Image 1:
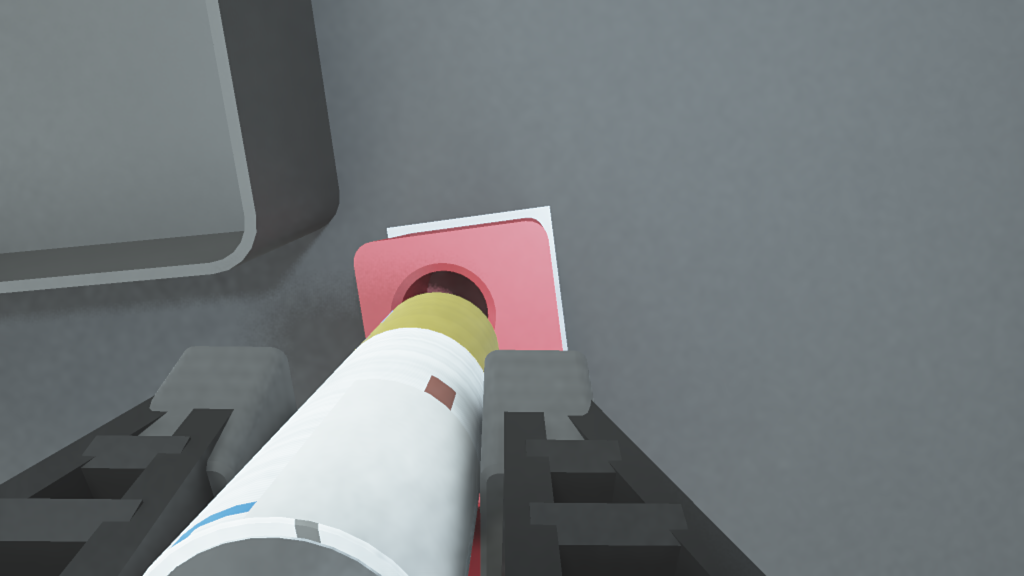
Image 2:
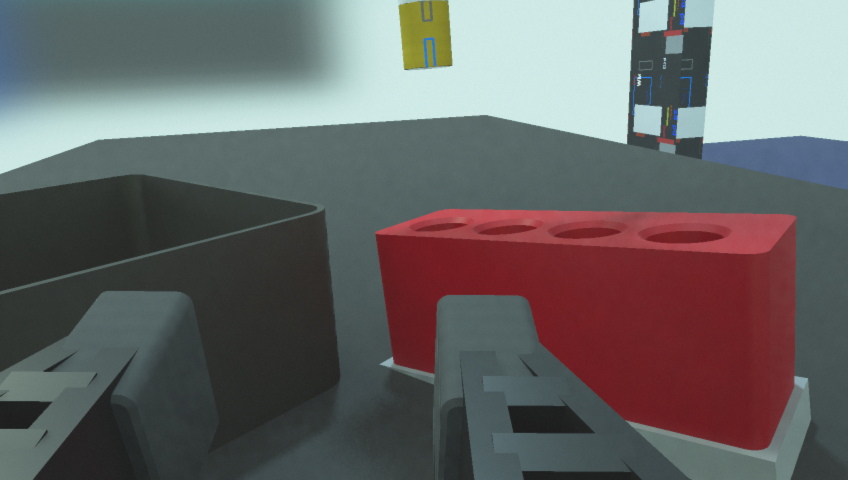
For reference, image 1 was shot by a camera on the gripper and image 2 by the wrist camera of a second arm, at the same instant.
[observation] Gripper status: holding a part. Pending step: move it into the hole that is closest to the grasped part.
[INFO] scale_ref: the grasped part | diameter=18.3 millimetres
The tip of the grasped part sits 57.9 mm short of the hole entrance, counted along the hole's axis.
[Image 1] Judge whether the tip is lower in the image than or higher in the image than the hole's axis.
higher
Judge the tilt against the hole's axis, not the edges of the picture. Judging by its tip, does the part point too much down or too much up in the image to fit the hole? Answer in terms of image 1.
up
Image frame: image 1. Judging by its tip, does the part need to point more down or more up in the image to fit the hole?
down
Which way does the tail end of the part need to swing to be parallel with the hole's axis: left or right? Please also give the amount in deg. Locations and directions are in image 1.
0 degrees
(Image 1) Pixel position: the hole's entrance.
(443, 315)
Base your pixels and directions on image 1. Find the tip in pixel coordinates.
(438, 352)
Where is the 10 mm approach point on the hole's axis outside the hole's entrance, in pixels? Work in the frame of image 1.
(437, 323)
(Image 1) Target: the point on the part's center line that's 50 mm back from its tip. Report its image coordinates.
(352, 529)
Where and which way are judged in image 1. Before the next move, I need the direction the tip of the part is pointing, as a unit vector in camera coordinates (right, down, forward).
[0.03, -0.18, 0.98]
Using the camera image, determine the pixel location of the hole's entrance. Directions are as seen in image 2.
(440, 223)
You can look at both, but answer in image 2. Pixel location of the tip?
(428, 68)
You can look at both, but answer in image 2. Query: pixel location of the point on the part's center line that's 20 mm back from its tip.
(424, 11)
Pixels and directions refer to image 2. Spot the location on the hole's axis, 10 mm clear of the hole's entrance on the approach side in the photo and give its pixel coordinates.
(437, 198)
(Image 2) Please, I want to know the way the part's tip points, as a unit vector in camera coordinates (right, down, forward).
[0.08, 0.97, 0.25]
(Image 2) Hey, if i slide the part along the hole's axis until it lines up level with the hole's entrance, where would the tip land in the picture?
(445, 219)
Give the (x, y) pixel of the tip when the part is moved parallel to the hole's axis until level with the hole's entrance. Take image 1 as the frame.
(472, 298)
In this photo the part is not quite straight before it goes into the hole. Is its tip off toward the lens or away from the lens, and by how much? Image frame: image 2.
Away from the lens, 2°
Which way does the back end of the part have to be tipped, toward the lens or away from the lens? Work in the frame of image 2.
Away from the lens
